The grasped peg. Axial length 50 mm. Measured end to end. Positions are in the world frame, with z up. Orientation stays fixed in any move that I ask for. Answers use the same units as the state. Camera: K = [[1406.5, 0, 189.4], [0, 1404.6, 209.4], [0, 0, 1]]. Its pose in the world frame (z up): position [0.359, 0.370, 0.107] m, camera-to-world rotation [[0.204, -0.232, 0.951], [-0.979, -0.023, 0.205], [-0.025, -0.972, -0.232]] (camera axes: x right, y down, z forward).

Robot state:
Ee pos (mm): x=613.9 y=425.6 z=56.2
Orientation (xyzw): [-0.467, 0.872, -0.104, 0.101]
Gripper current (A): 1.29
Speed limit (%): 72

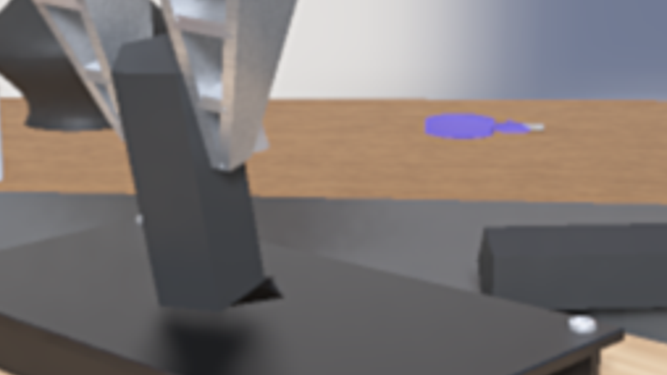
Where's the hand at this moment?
x=613.9 y=425.6 z=56.2

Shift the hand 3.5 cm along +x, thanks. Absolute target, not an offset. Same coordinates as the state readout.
x=648.9 y=425.6 z=56.2
